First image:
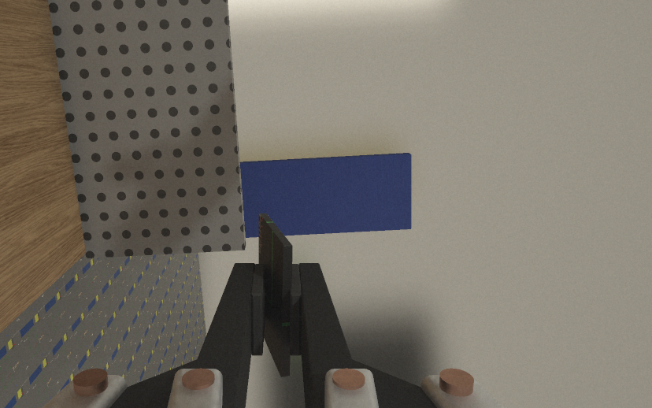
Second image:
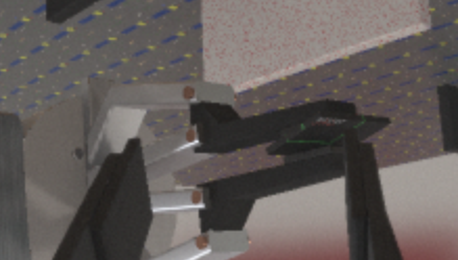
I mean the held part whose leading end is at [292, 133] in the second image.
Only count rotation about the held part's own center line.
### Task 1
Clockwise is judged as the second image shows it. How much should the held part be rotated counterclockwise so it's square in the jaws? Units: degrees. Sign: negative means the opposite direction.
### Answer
-15.0
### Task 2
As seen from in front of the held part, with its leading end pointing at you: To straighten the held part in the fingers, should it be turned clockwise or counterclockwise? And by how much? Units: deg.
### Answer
15.0 deg clockwise
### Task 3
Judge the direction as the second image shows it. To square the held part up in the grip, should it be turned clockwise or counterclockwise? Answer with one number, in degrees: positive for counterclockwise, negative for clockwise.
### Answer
-15.0
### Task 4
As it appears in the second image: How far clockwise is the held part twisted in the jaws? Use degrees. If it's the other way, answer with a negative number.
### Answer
-15.0
